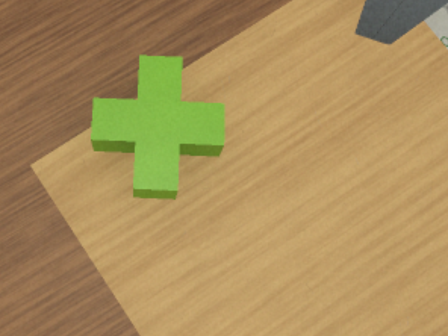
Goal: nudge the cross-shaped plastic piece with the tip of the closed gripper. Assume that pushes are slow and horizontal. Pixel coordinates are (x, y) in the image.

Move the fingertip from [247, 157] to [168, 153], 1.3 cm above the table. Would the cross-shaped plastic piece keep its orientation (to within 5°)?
No
